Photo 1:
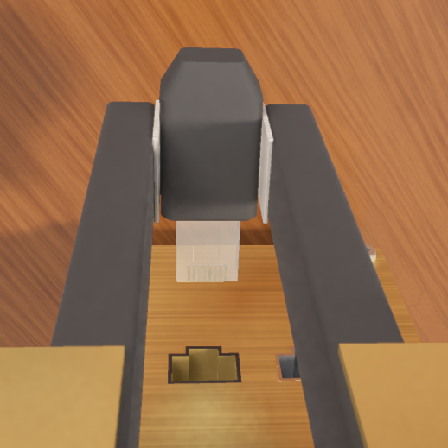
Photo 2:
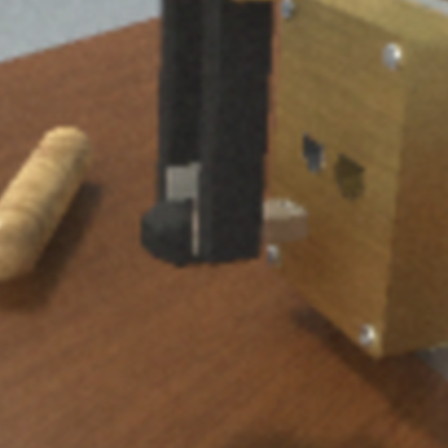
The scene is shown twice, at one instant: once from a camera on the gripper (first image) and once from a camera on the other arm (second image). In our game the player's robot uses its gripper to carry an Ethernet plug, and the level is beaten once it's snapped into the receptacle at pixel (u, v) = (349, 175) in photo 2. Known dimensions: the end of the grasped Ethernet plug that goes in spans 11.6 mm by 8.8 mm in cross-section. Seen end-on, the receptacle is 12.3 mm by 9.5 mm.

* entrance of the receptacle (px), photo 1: (204, 367)
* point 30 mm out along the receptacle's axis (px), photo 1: (206, 232)
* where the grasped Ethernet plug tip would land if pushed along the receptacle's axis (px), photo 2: (345, 211)
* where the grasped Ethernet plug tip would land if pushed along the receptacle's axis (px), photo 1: (205, 333)
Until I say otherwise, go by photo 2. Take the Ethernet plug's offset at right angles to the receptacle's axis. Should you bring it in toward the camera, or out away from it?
In toward the camera
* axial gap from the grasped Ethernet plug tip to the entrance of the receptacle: 14.8 mm
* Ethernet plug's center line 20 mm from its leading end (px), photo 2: (230, 226)
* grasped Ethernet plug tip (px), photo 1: (206, 272)
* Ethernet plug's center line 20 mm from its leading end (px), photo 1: (208, 180)
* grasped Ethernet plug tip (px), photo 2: (298, 217)
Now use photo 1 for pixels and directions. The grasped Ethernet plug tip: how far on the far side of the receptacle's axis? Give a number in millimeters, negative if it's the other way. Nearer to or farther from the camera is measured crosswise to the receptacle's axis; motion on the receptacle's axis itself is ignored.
10.6
